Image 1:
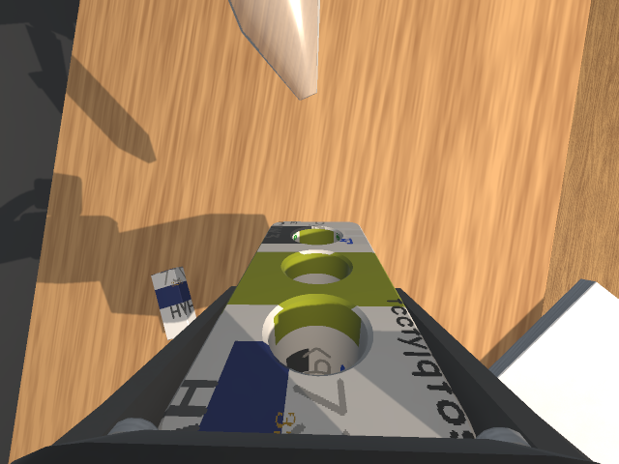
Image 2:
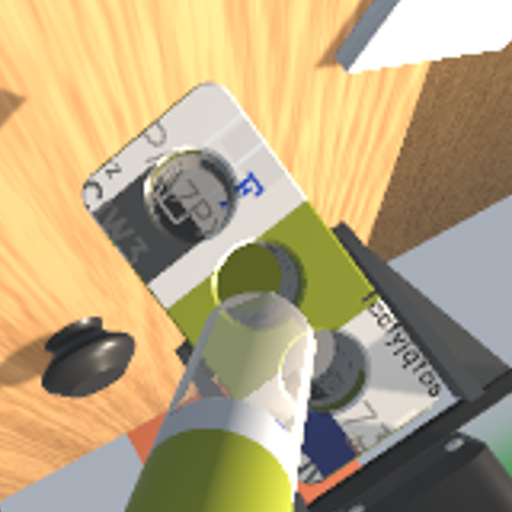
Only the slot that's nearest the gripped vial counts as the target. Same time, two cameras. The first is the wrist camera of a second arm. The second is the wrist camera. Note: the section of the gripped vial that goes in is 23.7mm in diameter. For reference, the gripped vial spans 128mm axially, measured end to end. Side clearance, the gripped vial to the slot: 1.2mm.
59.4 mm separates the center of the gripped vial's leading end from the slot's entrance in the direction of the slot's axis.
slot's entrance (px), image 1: (316, 264)
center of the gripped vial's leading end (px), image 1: (308, 96)
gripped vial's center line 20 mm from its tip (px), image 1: (282, 19)
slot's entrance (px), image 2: (259, 285)
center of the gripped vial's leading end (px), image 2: (268, 304)
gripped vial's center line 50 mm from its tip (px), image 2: (236, 416)
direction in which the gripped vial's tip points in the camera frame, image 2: [0.26, -0.52, 0.81]
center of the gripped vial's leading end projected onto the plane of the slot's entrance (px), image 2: (250, 290)
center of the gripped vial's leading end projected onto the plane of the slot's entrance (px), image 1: (309, 263)

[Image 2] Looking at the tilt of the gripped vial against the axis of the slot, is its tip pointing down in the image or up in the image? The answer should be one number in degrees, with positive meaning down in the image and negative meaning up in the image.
-20

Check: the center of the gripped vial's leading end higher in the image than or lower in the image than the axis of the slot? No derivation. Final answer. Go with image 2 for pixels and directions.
lower

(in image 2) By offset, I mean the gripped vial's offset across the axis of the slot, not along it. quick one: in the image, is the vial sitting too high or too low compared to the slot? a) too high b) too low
b

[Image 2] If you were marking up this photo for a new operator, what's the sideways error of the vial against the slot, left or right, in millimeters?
Left, 3 mm

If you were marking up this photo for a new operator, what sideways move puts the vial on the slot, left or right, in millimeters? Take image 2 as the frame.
Right, 3 mm

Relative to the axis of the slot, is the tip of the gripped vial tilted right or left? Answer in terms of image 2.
right

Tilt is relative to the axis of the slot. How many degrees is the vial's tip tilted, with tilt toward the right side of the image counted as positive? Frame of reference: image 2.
11°

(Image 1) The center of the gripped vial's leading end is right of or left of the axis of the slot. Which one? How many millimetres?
left, 3 mm

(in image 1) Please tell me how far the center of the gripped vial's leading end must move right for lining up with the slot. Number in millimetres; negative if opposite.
3
